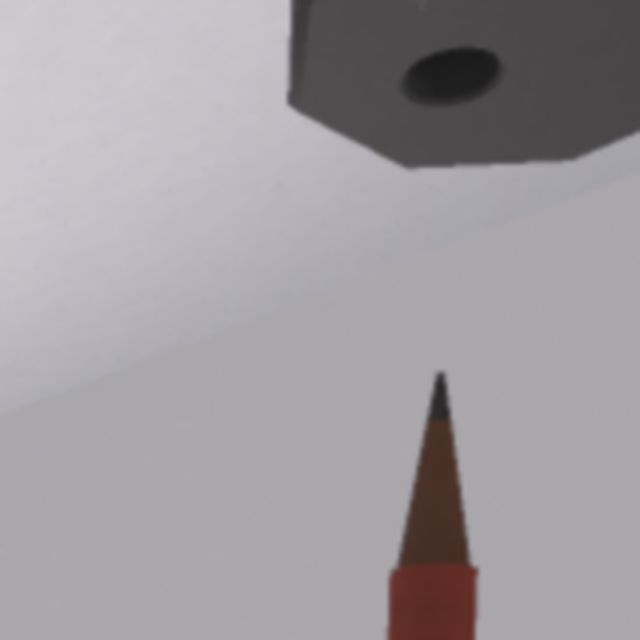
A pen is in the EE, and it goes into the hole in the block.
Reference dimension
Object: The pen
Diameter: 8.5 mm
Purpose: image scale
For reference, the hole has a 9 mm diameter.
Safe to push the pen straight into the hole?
Yes. It's lined up and straight, so push it straight in.
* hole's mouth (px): (451, 78)
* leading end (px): (440, 372)
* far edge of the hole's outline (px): (450, 103)
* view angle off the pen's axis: 72°
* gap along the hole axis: 28 mm
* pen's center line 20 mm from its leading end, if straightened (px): (433, 575)
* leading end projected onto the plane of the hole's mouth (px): (451, 79)
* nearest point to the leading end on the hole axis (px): (440, 372)
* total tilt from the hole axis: 0°
